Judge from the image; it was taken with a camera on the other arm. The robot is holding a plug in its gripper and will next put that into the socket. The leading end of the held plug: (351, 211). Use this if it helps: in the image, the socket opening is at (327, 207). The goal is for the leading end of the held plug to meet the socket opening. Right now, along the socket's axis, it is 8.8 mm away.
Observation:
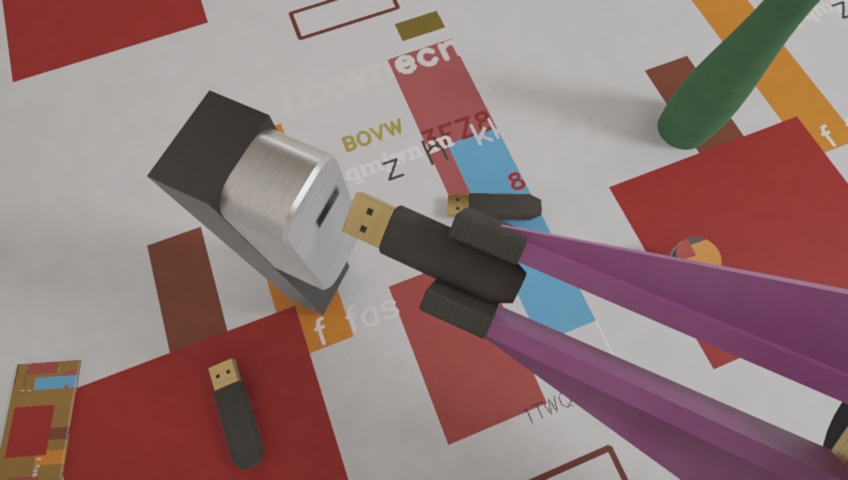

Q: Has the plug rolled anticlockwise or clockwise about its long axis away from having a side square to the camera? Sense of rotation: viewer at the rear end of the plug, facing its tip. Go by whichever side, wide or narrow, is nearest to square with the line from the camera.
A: anticlockwise
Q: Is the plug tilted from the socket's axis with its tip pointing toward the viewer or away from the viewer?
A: toward
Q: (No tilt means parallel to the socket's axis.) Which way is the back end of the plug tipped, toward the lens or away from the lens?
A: Away from the lens
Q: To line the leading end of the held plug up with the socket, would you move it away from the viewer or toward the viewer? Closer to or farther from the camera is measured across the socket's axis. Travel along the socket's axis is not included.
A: away
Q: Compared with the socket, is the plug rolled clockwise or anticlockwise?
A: anticlockwise
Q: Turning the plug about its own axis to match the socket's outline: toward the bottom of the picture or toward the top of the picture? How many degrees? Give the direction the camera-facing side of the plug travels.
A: up, 33°
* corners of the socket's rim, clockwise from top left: (336, 186), (339, 193), (319, 227), (315, 221)
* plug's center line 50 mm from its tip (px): (515, 286)
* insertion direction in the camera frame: [-0.90, -0.39, 0.16]
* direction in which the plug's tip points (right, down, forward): [-0.90, -0.41, 0.13]
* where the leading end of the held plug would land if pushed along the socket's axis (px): (323, 199)
